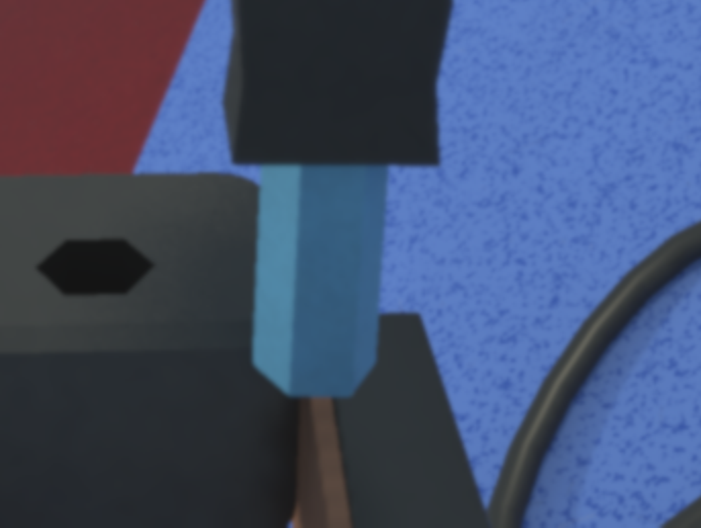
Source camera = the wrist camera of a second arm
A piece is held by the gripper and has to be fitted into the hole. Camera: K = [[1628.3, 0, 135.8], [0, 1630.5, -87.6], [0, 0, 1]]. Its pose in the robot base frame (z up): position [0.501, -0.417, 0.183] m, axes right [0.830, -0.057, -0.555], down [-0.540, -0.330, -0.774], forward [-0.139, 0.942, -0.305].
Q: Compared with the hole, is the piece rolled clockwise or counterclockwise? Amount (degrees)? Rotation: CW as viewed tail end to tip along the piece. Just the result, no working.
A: clockwise, 1 degree

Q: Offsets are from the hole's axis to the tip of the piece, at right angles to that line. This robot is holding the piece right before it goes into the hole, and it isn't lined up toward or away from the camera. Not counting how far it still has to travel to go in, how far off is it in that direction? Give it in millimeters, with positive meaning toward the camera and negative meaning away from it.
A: +12 mm

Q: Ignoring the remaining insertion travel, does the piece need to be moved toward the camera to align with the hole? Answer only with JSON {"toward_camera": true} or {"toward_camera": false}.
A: {"toward_camera": false}

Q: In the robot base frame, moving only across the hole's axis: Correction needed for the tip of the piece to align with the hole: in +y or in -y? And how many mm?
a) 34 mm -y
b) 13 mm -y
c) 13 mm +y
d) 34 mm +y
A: c

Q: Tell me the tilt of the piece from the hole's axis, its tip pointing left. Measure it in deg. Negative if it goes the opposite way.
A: 1

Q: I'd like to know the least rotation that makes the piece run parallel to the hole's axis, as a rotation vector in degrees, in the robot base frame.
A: [1, -1, -1]

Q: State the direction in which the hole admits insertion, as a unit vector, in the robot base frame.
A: [-0.55, 0.00, -0.83]

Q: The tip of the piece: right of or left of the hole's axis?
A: right

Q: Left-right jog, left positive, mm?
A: 15 mm

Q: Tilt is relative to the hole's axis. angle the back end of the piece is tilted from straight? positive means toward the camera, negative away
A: -2°
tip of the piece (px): [313, 366]
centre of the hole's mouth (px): [95, 266]
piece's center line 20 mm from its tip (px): [329, 78]
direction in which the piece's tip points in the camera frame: [-0.01, 0.95, 0.31]

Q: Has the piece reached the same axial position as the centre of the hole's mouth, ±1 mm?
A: yes
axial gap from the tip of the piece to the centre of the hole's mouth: 0 mm
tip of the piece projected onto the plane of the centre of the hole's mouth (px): [313, 370]
